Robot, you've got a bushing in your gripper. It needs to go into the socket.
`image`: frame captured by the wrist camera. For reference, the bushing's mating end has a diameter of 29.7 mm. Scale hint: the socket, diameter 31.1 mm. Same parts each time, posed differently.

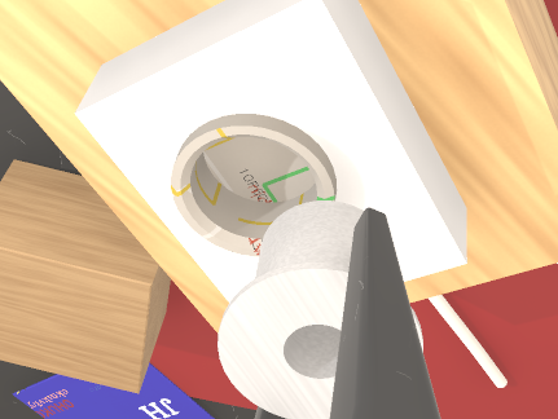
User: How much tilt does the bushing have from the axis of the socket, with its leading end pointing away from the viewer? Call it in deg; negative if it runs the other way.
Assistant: 9.0

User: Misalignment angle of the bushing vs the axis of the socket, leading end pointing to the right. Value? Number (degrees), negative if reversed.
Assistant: -2.3

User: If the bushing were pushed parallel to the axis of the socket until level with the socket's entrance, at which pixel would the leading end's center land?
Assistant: [332, 213]

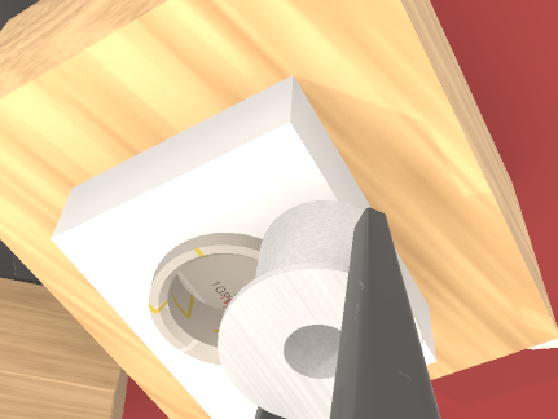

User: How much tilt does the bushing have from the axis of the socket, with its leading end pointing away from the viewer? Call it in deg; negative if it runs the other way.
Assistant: 3.2

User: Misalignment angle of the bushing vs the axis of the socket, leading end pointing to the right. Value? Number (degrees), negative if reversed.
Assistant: 2.5

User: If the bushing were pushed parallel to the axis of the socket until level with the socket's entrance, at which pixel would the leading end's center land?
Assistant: [325, 249]
